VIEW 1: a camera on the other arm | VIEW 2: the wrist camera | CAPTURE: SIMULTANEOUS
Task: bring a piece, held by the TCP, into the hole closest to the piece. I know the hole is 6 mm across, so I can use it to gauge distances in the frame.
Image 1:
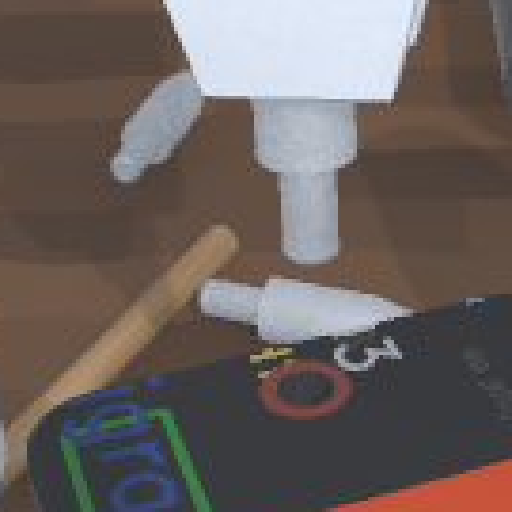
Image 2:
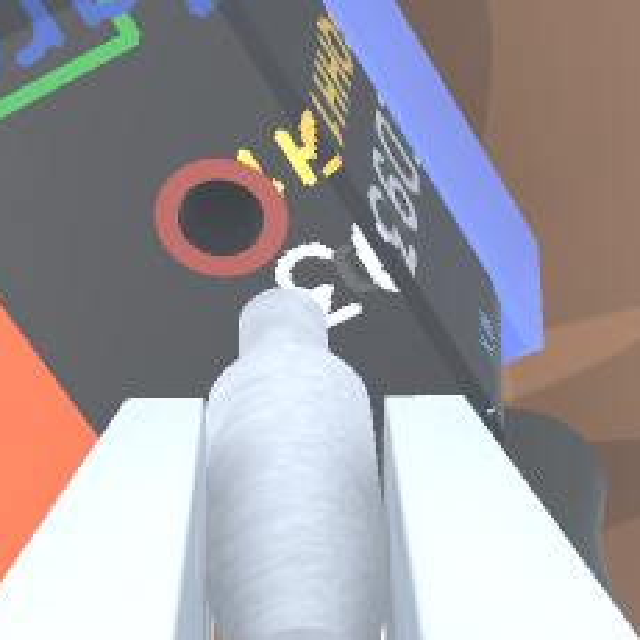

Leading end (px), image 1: (311, 256)
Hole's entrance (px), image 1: (305, 389)
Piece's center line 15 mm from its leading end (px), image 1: (304, 114)
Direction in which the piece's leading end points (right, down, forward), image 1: [0.02, 0.90, 0.44]
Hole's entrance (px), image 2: (221, 218)
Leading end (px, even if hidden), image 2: (282, 319)
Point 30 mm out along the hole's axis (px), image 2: (166, 473)
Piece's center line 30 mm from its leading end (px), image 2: (300, 621)
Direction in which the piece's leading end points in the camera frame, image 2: [0.02, -0.51, 0.86]
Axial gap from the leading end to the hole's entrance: 1.3 cm
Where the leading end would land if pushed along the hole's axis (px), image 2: (296, 223)
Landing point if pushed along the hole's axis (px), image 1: (317, 358)
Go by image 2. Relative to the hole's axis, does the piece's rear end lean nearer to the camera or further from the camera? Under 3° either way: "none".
none
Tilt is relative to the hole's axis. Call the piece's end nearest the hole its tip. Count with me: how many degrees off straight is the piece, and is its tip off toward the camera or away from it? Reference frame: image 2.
2 degrees, away from the camera.
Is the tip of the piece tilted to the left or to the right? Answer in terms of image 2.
The tip is tilted to the left.
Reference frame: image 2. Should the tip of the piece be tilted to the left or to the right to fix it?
The tip should be tilted to the right.
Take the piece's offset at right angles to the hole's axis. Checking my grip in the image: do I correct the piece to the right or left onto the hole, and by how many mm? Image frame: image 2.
Left, 5 mm
